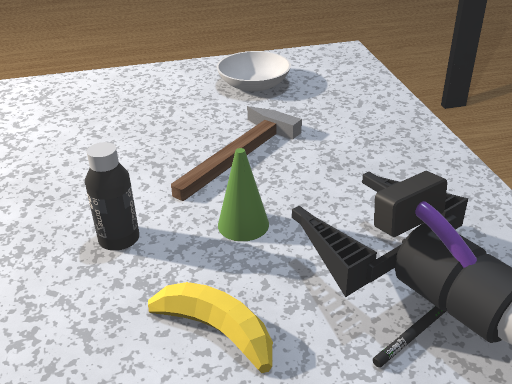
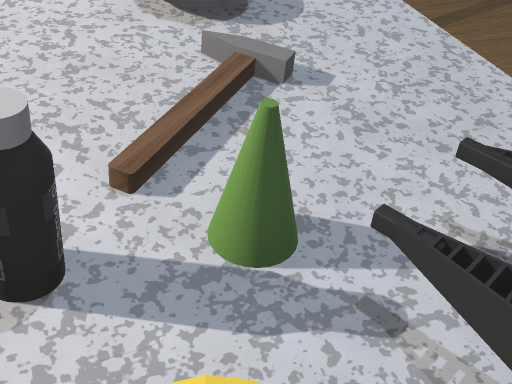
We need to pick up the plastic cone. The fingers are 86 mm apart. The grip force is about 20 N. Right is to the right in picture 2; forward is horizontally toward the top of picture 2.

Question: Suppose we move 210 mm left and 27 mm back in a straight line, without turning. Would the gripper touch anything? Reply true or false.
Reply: true
